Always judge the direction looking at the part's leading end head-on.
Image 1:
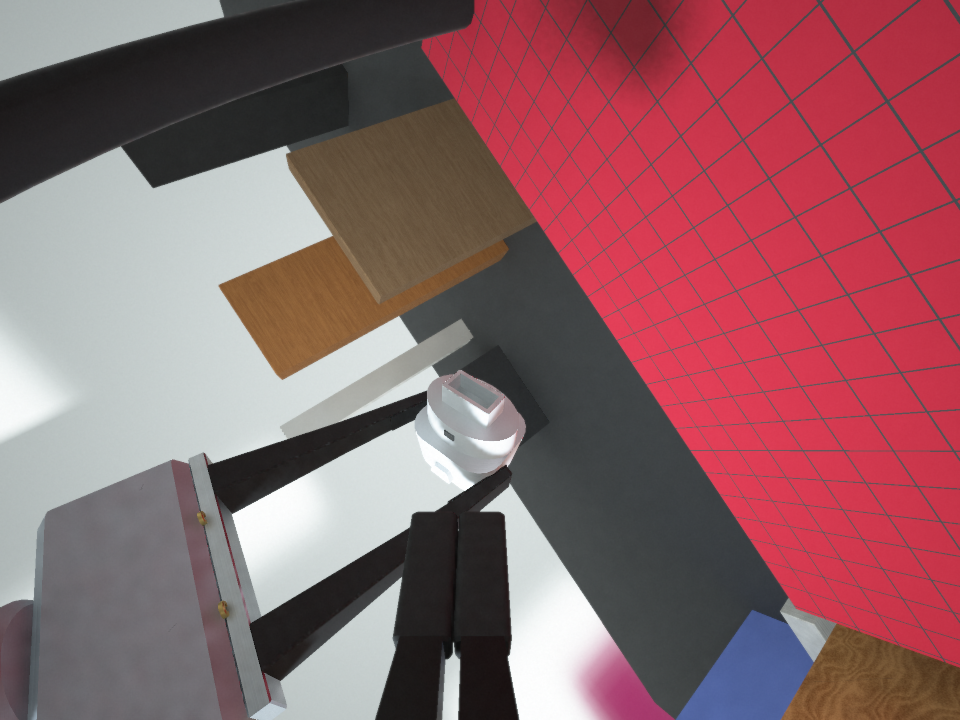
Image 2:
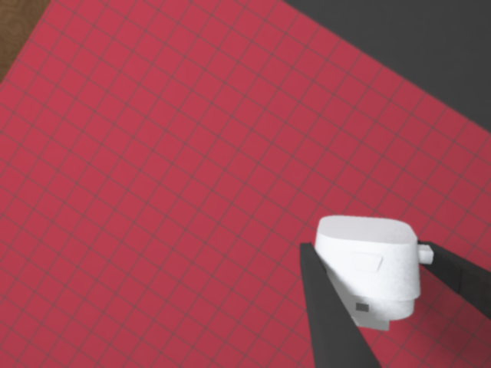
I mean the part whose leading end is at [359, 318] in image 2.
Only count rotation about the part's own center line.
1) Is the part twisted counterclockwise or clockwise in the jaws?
Counterclockwise
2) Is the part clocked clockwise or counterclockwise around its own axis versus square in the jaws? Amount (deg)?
Counterclockwise, 17.3 degrees
